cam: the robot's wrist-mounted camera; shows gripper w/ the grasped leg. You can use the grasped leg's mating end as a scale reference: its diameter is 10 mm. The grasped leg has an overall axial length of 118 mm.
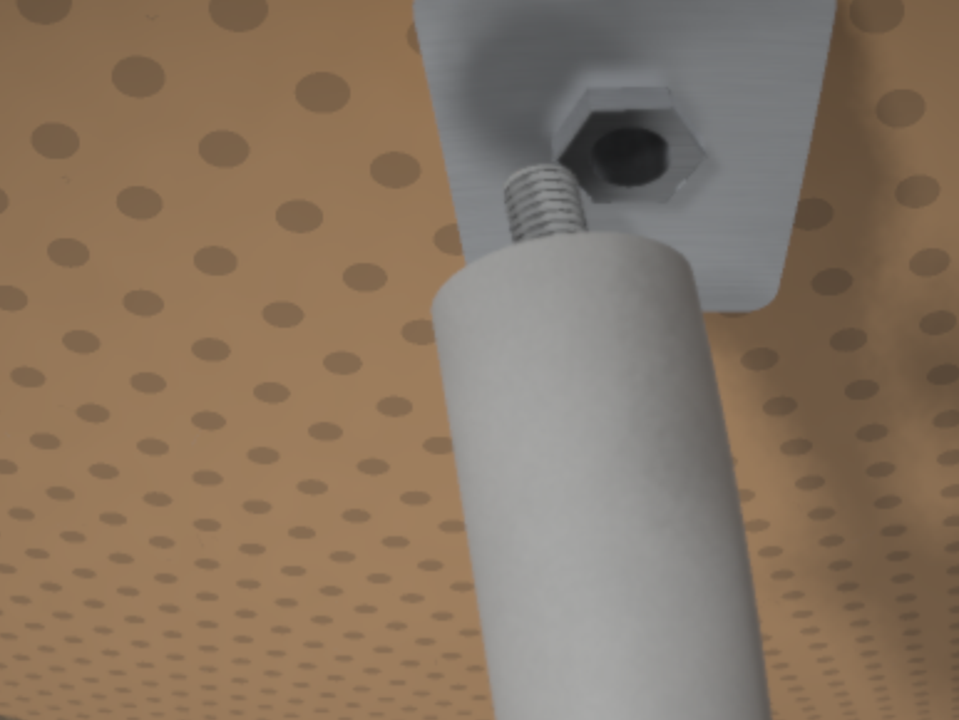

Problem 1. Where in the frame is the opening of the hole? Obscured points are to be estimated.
(631, 157)

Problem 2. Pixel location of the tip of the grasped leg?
(539, 183)

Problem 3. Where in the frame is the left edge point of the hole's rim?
(589, 161)

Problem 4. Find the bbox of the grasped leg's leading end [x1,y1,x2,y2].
[502, 163, 575, 203]

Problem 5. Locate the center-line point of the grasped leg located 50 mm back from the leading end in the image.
(608, 547)

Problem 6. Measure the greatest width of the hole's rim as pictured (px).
82 px

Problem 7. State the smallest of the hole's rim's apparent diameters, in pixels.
59 px

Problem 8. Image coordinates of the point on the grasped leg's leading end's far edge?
(542, 202)

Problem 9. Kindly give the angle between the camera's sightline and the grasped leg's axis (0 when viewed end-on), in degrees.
57 degrees

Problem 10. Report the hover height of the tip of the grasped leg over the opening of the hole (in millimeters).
2 mm

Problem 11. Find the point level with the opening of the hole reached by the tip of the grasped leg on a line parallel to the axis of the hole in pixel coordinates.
(538, 176)

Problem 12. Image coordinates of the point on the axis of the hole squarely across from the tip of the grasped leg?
(632, 165)

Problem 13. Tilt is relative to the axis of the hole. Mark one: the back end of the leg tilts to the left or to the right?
right

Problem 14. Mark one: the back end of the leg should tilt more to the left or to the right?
left

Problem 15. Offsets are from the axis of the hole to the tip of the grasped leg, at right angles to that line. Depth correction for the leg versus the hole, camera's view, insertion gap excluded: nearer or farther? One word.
nearer

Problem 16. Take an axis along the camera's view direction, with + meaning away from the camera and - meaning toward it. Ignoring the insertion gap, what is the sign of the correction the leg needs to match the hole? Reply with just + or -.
-

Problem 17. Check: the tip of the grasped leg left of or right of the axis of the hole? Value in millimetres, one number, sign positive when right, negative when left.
-12

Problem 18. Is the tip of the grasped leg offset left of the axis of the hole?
Yes

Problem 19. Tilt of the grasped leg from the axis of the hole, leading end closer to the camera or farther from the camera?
Closer

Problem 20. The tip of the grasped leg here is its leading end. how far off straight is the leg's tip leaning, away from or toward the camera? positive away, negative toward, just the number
-15°
